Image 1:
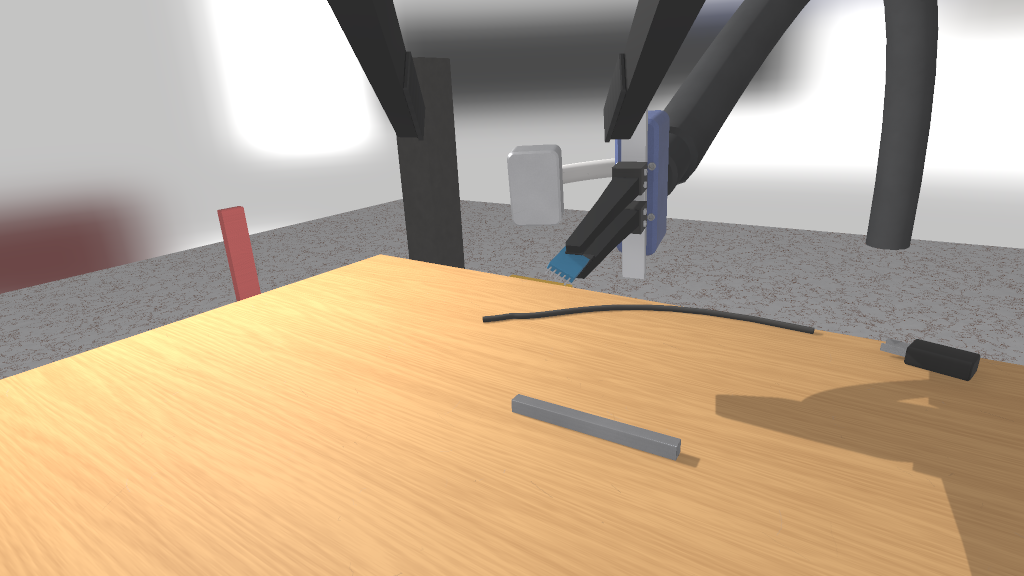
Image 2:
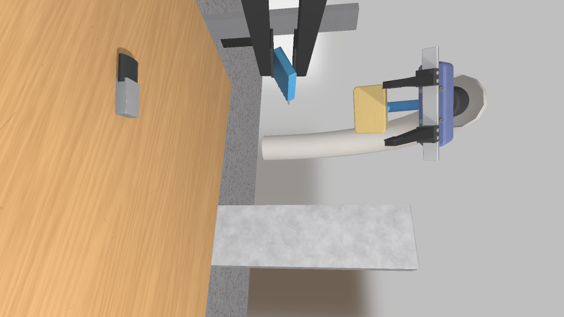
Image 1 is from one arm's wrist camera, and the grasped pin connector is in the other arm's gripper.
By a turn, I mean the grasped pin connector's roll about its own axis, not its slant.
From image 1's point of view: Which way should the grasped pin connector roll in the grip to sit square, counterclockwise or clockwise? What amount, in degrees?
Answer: counterclockwise, 28°
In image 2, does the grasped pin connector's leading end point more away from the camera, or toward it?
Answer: away
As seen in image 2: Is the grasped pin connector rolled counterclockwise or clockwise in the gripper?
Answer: counterclockwise
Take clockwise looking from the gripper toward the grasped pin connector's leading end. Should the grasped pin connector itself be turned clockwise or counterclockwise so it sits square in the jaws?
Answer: clockwise
